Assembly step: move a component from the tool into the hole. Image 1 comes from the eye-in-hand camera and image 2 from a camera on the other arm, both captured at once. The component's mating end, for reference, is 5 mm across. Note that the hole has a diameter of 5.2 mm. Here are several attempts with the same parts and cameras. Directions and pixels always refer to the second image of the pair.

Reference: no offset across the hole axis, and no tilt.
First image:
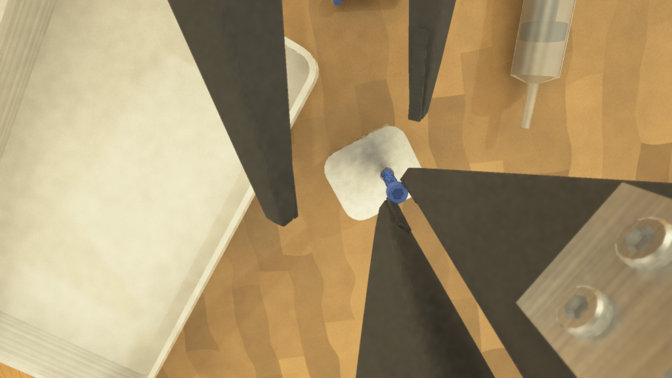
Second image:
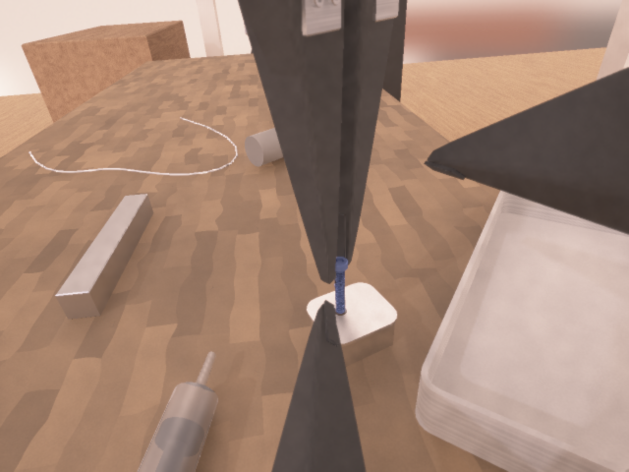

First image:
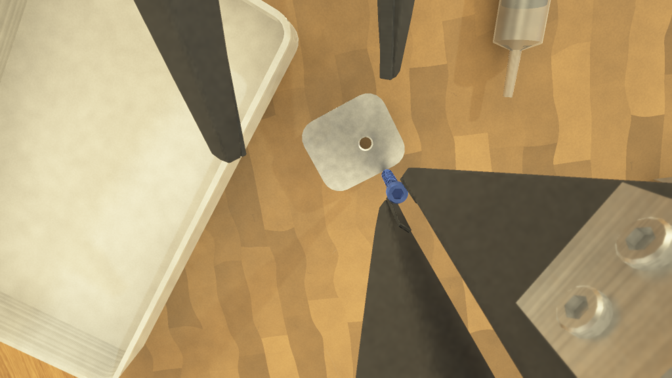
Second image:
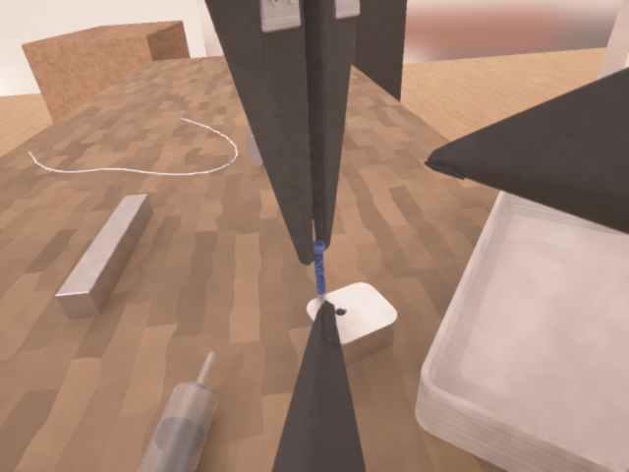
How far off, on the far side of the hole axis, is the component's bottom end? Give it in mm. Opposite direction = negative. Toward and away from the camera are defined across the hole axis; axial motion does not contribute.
+14

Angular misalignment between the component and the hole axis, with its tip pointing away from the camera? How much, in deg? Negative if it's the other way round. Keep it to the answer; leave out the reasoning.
-1

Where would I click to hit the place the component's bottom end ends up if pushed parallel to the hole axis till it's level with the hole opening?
(321, 293)

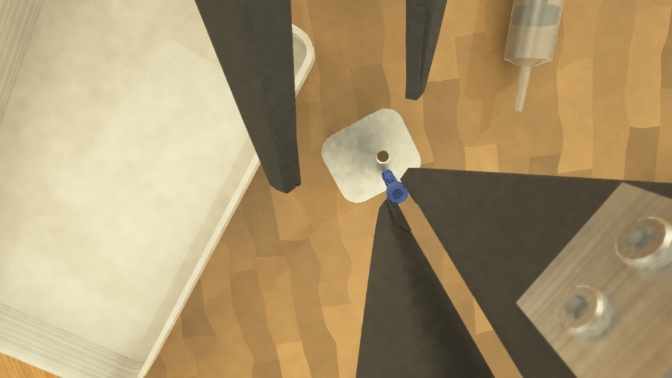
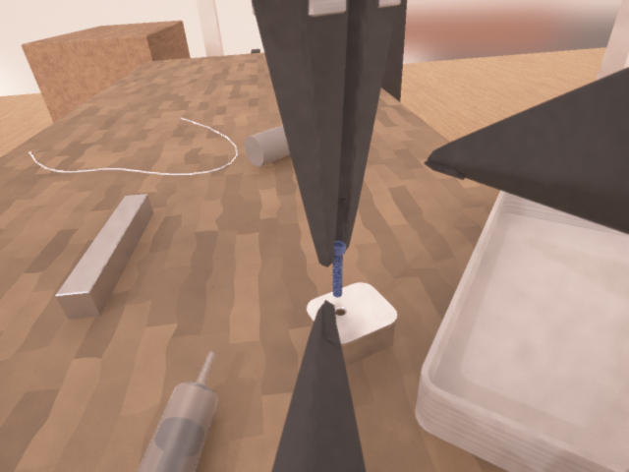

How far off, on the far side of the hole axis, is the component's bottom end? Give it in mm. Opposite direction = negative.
+7

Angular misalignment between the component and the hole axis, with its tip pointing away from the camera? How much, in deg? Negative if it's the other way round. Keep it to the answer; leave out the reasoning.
0

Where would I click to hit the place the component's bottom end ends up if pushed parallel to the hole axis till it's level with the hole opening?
(337, 301)
